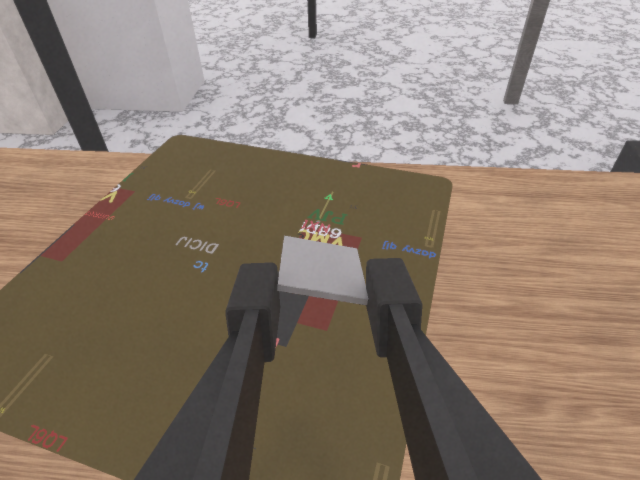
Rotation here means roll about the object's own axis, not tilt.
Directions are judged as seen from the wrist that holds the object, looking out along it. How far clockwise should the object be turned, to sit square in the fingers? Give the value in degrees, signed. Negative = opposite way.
-13.2
